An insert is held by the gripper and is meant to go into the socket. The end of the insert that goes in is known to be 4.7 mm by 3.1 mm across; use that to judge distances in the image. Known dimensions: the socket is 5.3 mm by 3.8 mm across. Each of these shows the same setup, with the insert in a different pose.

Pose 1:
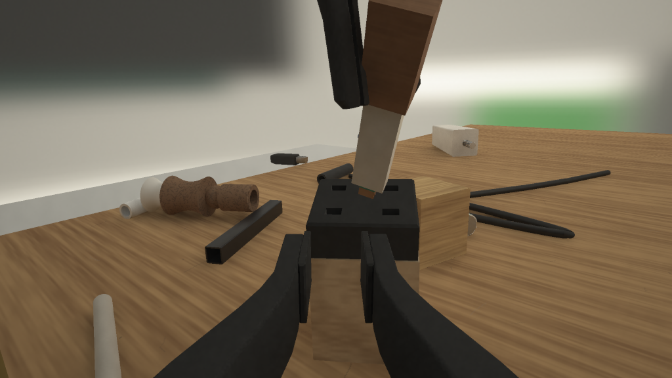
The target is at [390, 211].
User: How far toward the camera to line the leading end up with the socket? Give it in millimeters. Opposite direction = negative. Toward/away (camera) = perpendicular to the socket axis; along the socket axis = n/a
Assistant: -5
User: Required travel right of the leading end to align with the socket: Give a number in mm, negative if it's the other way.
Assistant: 7
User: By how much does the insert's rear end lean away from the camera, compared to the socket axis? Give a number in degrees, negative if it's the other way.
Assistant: -18
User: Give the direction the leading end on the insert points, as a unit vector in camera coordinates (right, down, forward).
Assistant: [-0.07, 0.66, 0.75]
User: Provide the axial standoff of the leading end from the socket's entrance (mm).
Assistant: 10 mm

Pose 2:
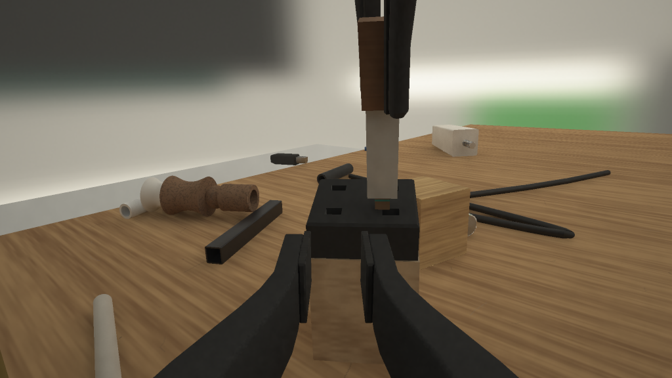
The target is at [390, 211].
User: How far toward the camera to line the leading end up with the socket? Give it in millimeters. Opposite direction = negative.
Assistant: 3
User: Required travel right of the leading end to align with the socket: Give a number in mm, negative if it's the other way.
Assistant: 3
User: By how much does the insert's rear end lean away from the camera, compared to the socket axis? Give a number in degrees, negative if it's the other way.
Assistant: 0
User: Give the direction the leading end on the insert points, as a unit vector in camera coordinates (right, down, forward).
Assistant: [0.06, 0.87, 0.49]
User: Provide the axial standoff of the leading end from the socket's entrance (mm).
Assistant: 0 mm

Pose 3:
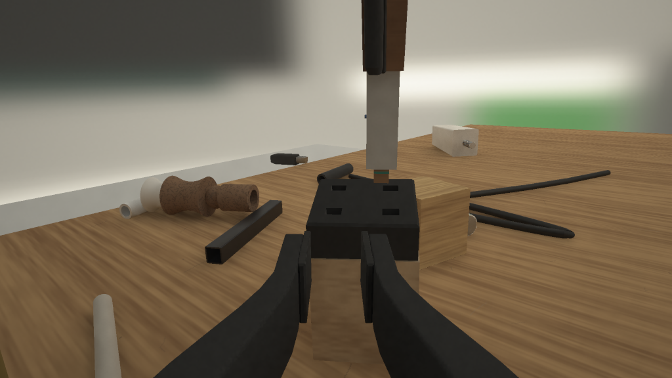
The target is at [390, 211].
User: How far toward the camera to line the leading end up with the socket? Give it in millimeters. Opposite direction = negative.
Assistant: 4
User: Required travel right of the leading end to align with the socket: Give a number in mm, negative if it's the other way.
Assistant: 3
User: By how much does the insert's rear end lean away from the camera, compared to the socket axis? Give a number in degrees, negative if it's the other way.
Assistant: 10
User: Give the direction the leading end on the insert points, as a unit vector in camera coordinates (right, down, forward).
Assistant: [0.02, 0.94, 0.35]
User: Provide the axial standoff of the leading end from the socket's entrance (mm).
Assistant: 9 mm
